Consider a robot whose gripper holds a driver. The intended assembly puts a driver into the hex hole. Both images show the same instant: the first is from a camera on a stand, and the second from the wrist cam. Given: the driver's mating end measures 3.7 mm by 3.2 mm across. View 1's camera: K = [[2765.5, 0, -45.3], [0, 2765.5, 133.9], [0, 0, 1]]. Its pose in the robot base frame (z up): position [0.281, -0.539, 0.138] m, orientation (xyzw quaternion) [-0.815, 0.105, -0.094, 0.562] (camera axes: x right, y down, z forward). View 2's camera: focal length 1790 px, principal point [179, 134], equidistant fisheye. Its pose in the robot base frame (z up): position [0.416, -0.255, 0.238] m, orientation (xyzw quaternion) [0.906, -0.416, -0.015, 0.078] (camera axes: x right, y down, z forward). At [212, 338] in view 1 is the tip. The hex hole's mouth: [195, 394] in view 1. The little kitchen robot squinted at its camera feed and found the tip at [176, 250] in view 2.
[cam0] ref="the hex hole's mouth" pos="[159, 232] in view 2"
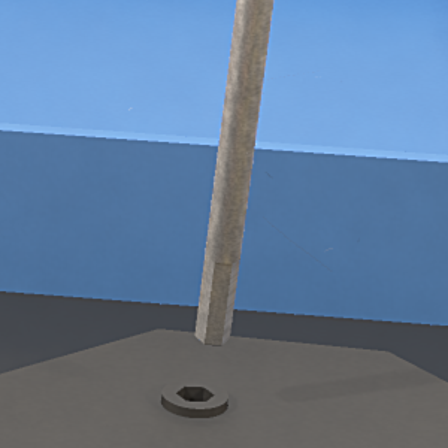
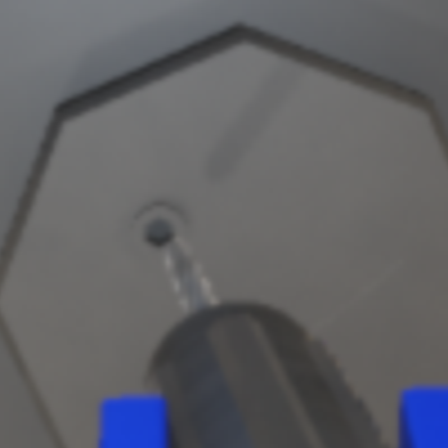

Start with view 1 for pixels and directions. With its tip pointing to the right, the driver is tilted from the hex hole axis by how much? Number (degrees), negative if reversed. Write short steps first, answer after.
Tip at [212, 338]
30 mm back along its center line: [245, 80]
If it were straight, that would be at [231, 69]
The difference has a component of 13.7 px to the right
At about 9.96 px/mm, that's 13.7 / 9.96 = 1.4 mm
Its rear end leans asin(1.4 / 30) = 3° that way, so its tip points to the left
So: -3
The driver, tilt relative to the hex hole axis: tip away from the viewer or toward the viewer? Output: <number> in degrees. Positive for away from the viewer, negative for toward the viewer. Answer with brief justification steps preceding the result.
Tip at [212, 338]
30 mm back along its center line: [245, 80]
If it were straight, that would be at [231, 69]
The difference has a component of 8.4 px toward the viewer
At about 3.24 px/mm, that's 8.4 / 3.24 = 2.6 mm
Its rear end leans asin(2.6 / 30) = 5° that way, so its tip points away from the viewer
So: 5
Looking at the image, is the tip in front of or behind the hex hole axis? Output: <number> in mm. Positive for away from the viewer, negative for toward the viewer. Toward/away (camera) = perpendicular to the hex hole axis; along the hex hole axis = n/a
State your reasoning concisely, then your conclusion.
View 1: tip at [212, 338], hex hole at [195, 394]
View 2: tip at [176, 250], hex hole at [159, 232]
Let g be the gap along the axis, d the offset away from view 1's camera, and s the offset to the right in view 1
s ≈ 1.4 mm
In view 1 it looks 5.9 mm out along the axis: 0.9 g + 0.43 d = 5.9
In view 2 it looks 2.5 mm out along the axis: 0.21 g - 0.92 d - 0.32 s = 2.5
Solving: g = 7.3 mm, d = -1.5 mm
So: -1.5
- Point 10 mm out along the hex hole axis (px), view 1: [201, 308]
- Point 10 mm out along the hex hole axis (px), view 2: [161, 248]
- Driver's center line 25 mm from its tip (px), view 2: [201, 309]
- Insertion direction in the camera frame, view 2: [-0.04, -0.15, 0.99]
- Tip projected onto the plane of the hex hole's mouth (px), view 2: [174, 238]
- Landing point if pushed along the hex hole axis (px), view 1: [207, 401]
